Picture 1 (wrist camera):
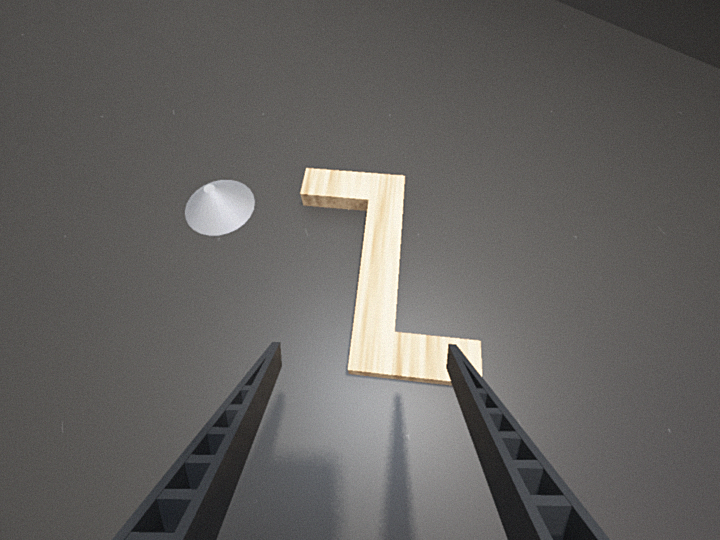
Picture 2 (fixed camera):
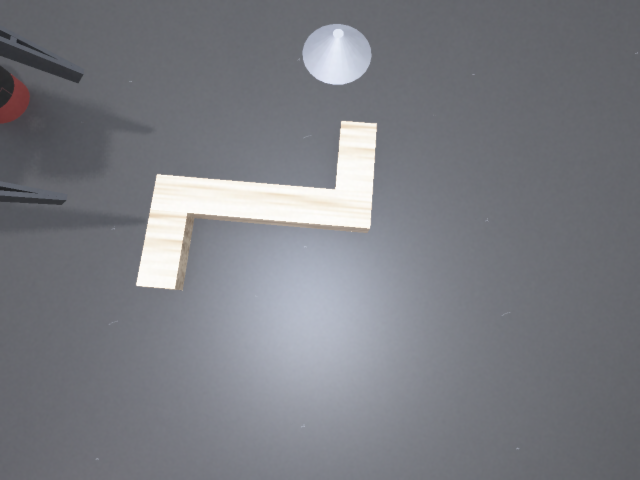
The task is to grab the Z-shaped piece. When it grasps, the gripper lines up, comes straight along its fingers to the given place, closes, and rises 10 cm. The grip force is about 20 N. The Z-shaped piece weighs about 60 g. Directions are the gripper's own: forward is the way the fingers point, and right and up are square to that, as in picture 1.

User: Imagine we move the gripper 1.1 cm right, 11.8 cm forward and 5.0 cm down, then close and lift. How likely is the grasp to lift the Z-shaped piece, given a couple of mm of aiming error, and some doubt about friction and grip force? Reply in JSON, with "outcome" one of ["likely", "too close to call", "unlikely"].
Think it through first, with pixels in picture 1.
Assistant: Open fingertips: (336, 327) and (420, 328)
Their height above the table: -2.8 cm
Way in: a finger hits the Z-shaped piece at (441, 379).
Answer: {"outcome": "unlikely"}

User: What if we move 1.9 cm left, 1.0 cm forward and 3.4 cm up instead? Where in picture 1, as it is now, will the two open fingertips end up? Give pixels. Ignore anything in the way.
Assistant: (232, 262) and (399, 264)

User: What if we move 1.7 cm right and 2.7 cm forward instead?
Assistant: (331, 322) and (470, 323)

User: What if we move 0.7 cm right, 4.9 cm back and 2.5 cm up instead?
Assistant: (253, 377) and (534, 381)

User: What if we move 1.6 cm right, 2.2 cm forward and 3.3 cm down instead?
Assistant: (329, 389) and (463, 391)

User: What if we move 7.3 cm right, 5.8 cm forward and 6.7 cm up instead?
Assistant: (450, 169) and (583, 169)

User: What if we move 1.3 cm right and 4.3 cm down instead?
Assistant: (319, 442) and (469, 445)

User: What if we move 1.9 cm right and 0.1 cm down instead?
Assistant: (330, 356) and (496, 358)
